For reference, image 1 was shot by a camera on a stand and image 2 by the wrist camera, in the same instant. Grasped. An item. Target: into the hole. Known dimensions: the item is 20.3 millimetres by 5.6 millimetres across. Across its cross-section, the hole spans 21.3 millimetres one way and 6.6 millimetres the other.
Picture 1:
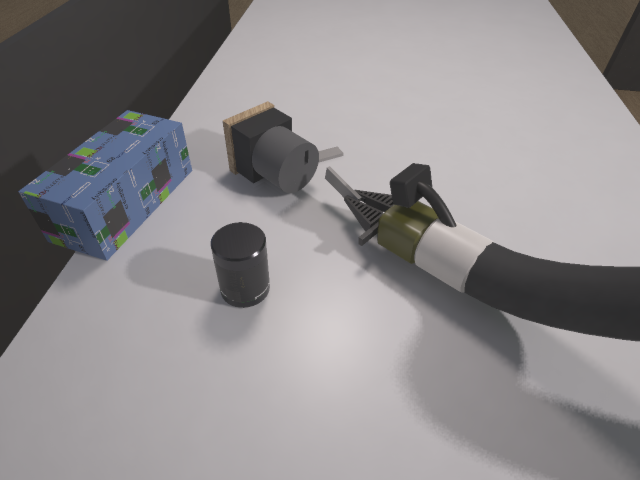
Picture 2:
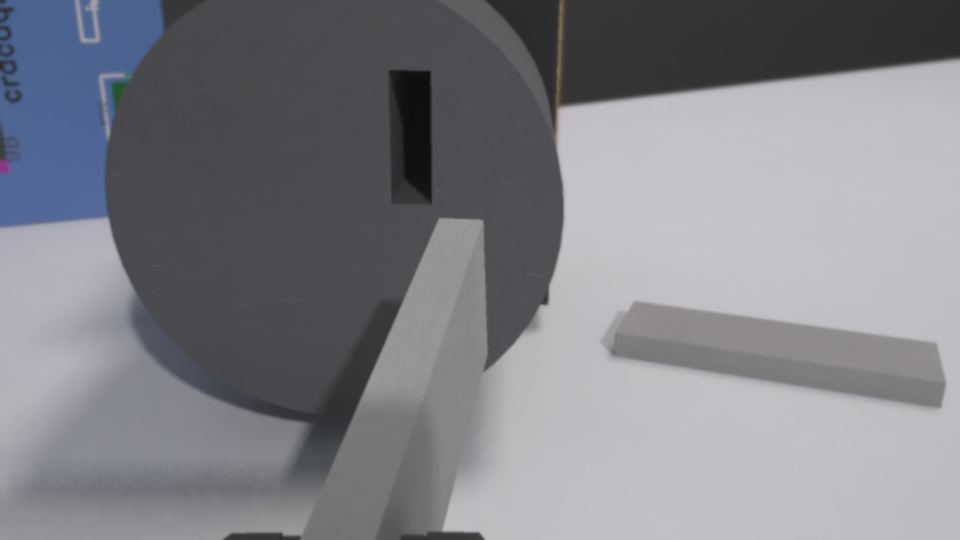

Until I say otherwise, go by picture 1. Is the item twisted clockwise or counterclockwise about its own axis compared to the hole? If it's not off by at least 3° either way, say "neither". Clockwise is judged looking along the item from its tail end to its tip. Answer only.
neither

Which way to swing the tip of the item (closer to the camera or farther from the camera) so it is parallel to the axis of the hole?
Farther

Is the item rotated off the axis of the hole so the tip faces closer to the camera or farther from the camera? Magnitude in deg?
Closer, 2.4°

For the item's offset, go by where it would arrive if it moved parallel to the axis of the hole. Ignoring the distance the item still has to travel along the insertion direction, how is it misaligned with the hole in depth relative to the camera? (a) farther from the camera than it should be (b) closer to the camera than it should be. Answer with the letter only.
a

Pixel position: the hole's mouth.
(306, 157)

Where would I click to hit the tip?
(327, 172)

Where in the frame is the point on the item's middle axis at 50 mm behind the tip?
(350, 195)

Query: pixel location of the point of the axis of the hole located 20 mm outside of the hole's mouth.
(316, 163)

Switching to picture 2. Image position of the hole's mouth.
(410, 139)

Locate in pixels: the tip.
(464, 287)

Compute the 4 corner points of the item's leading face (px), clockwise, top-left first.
(439, 217), (483, 219), (487, 353), (447, 350)

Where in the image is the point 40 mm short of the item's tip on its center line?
(394, 501)

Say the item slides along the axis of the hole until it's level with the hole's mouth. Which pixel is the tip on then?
(474, 222)

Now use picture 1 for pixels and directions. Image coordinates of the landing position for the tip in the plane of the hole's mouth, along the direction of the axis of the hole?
(311, 162)

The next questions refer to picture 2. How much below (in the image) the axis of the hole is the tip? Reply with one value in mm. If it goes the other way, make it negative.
13.6

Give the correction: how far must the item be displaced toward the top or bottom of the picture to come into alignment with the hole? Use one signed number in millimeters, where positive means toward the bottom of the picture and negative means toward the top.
-13.6 mm
